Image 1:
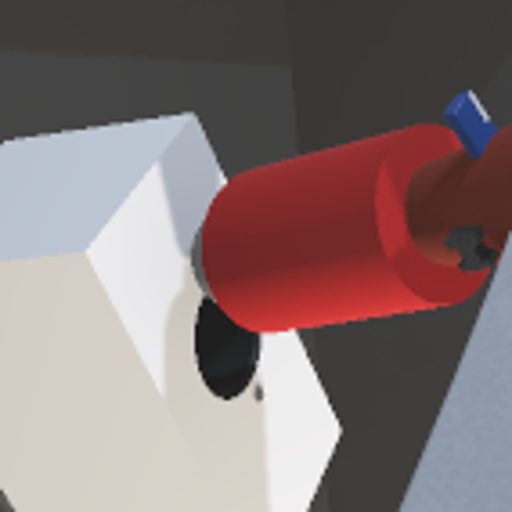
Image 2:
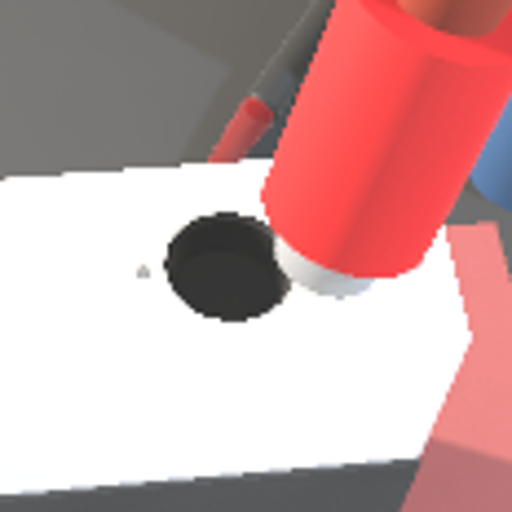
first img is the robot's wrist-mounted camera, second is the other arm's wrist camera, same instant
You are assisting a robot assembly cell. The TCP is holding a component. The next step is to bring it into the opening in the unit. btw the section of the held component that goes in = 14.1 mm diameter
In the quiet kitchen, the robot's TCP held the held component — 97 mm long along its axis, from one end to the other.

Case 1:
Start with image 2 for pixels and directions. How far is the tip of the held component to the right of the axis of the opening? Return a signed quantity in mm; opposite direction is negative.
12.1
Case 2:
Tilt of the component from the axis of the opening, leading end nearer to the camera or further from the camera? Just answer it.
Nearer
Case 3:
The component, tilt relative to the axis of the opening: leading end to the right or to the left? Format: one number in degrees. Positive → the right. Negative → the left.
-8.6
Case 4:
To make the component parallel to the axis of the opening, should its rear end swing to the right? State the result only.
No
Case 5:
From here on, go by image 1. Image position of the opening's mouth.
[229, 335]
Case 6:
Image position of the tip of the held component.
[229, 257]
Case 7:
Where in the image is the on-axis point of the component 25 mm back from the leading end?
[351, 231]
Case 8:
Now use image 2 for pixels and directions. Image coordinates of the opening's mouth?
[229, 266]
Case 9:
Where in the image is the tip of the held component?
[324, 263]
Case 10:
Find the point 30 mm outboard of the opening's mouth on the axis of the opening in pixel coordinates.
[255, 123]
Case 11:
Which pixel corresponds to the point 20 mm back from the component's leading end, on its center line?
[379, 144]
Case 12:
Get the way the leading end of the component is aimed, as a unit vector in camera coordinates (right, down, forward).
[-0.24, 0.64, 0.73]
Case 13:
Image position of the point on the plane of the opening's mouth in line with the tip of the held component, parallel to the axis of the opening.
[320, 278]
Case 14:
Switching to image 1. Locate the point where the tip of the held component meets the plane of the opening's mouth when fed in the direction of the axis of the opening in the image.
[208, 259]
